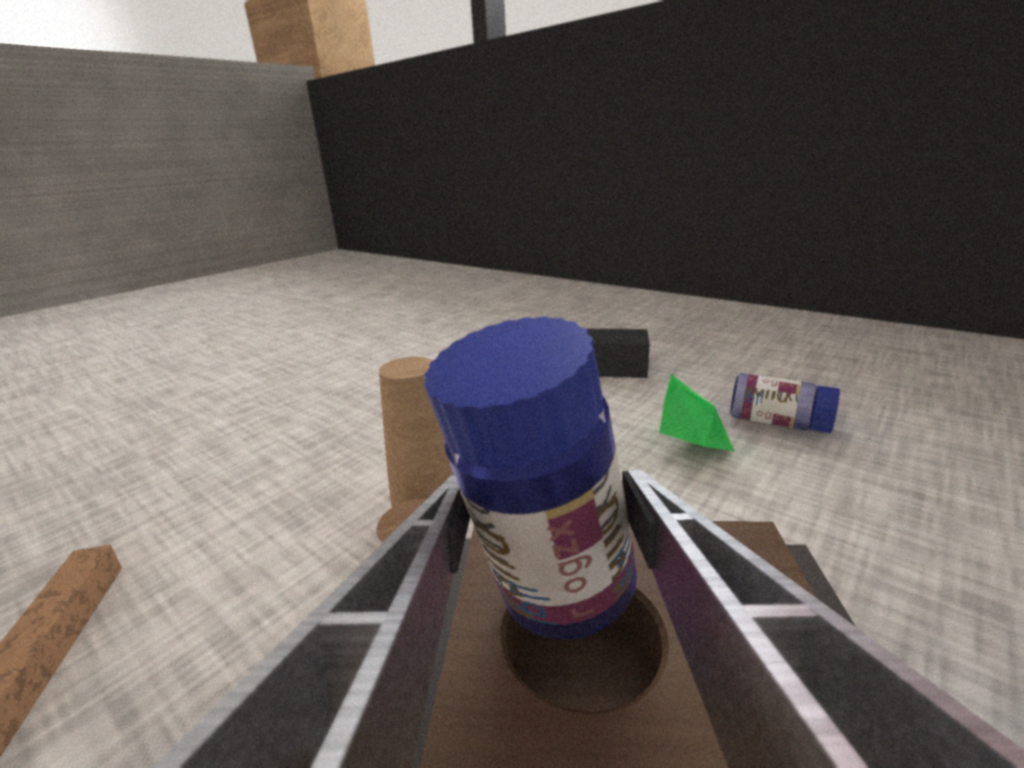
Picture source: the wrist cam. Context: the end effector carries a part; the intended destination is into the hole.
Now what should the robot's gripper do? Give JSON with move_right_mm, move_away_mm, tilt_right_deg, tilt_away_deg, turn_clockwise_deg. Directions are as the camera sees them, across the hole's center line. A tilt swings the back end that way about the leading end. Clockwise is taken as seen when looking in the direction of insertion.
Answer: {"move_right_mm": 3.0, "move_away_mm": -8.1, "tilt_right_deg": 10, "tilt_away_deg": 8, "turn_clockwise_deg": 0}
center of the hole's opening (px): (582, 630)
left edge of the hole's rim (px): (506, 626)
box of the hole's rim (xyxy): [505, 572, 662, 707]
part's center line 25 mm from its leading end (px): (547, 502)
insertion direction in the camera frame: [0.05, 0.90, 0.42]
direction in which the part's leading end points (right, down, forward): [0.23, 0.83, 0.51]
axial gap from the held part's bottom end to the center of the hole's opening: 6.3 mm
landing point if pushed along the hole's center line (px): (569, 600)
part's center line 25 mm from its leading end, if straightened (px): (568, 490)
